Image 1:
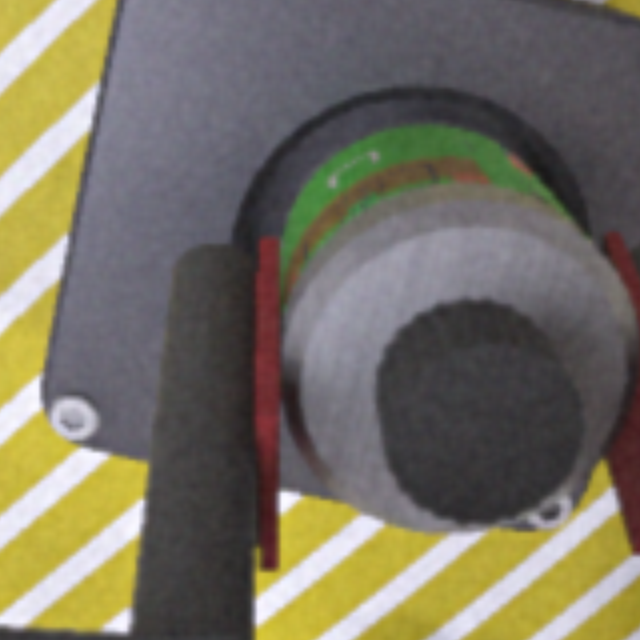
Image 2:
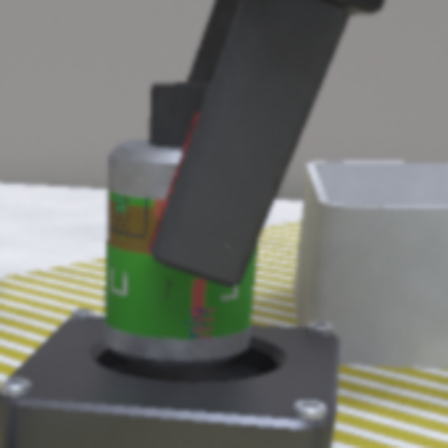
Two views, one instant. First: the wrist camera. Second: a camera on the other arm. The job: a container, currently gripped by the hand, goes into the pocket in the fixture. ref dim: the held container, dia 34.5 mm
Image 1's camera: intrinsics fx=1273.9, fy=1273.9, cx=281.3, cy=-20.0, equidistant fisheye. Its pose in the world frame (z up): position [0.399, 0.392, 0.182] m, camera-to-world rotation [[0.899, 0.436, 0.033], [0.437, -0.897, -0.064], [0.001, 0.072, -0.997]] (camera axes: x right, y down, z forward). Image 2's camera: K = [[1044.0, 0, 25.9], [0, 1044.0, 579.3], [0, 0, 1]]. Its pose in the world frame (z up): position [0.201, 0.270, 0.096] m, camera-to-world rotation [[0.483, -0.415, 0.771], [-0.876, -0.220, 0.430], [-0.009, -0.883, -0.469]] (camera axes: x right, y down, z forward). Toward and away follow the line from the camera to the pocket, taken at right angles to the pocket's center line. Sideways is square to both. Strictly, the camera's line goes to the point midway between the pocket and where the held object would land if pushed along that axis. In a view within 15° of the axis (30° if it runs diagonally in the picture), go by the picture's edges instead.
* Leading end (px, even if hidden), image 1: (416, 248)
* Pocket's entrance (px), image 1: (413, 267)
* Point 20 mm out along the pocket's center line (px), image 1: (431, 318)
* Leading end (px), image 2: (175, 348)
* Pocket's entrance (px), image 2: (186, 353)
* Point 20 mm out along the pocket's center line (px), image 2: (192, 267)
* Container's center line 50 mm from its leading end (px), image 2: (189, 121)
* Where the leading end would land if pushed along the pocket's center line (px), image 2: (175, 352)
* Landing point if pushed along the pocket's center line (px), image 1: (415, 246)
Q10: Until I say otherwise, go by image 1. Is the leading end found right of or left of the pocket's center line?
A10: Right
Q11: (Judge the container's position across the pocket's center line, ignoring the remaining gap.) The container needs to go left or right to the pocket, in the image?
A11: Left
